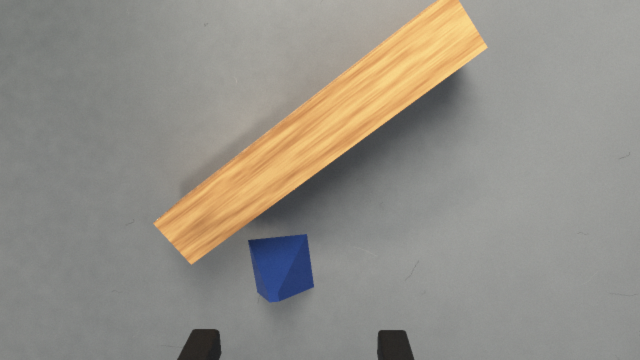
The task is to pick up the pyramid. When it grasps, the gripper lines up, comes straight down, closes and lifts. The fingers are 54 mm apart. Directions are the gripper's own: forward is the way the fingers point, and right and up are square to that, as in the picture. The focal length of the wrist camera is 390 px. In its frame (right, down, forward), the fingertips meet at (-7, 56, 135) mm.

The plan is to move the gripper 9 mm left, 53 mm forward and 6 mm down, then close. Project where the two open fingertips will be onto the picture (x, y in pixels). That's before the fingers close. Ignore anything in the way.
(231, 277) and (343, 277)

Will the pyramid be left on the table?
No.

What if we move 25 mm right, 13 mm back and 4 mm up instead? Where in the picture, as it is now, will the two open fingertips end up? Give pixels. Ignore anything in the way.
(288, 357) and (462, 358)
